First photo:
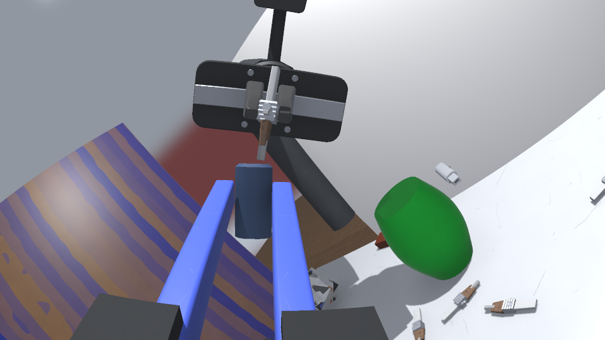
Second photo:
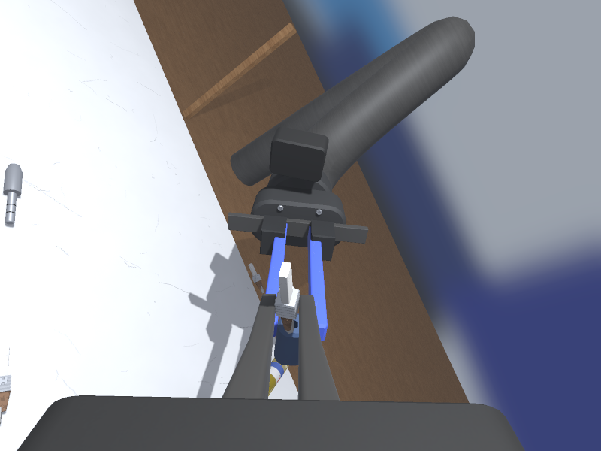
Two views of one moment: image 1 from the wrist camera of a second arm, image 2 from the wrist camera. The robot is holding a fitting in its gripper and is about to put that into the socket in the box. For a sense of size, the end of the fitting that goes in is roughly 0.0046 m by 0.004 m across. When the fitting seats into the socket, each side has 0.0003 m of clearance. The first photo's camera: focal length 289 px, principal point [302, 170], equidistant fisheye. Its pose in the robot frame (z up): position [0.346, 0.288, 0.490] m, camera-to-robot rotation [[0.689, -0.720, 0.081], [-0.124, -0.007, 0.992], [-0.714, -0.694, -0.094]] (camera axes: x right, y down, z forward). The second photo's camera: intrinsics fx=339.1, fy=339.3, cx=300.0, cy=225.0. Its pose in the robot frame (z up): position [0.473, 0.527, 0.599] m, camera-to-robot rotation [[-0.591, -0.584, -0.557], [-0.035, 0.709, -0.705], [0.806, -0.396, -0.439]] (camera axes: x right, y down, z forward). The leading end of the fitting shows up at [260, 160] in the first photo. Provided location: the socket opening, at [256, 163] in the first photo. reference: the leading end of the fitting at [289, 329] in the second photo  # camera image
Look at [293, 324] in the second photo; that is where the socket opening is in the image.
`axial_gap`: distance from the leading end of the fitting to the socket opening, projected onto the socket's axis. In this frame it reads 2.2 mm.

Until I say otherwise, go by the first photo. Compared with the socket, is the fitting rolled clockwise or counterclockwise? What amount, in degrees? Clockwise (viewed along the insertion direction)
Unclear from this view: somewhere between 35° clockwise and 4° clockwise. A closer look or another angle would help.
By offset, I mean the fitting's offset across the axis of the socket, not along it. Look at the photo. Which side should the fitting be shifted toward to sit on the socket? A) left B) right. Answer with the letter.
A
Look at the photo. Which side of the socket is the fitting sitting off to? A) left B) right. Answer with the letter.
B
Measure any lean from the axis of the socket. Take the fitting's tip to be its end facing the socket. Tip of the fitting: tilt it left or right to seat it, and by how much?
Right by 7°
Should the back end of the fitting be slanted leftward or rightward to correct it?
It should be slanted leftward.
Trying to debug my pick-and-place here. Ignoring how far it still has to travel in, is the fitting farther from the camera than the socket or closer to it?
Farther
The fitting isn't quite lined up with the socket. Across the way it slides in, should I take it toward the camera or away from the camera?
toward
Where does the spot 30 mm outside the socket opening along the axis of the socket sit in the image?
[258, 106]
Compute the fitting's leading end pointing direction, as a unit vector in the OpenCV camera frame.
[-0.15, 0.99, -0.01]
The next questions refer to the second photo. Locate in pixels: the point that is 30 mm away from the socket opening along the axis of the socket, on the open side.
[299, 293]
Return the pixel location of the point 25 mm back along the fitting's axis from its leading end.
[287, 304]
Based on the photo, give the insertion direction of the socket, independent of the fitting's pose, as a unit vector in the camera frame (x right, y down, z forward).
[-0.11, 0.70, 0.71]
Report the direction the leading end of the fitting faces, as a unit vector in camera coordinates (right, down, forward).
[0.02, 0.70, 0.71]
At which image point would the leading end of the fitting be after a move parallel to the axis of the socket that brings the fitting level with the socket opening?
[289, 331]
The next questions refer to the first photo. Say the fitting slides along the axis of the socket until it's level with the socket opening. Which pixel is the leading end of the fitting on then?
[260, 164]
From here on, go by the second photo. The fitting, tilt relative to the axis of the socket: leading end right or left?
Right
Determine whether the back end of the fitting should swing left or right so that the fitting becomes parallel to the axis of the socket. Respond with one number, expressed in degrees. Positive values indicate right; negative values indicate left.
+7
